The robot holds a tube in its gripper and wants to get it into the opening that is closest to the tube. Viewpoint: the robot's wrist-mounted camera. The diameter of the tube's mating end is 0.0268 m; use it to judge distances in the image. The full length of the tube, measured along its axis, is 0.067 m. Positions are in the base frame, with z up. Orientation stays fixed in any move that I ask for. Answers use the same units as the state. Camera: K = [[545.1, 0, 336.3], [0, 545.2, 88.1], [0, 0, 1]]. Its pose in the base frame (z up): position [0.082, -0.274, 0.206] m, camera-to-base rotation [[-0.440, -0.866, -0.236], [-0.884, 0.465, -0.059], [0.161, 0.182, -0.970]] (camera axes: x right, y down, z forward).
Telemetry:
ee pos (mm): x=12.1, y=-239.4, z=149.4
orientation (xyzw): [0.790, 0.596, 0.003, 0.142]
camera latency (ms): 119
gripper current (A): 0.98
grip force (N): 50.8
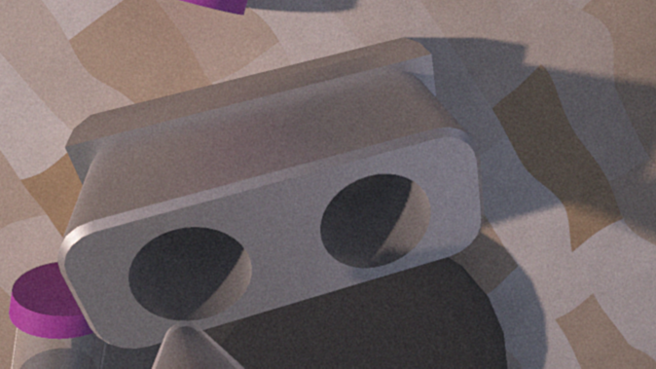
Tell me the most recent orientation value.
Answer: [0.790, 0.596, 0.003, 0.142]
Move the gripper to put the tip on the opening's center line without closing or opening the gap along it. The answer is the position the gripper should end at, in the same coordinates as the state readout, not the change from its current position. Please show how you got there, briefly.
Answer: Now at x=12.1, y=-239.4, z=149.4
Move by x=-4.0, y=1.0, z=-1.0
x: 12.1 - 4.0 = 8.1
y: -239.4 + 1.0 = -238.4
z: 149.4 - 1.0 = 148.4
Answer: x=8.1, y=-238.4, z=148.4
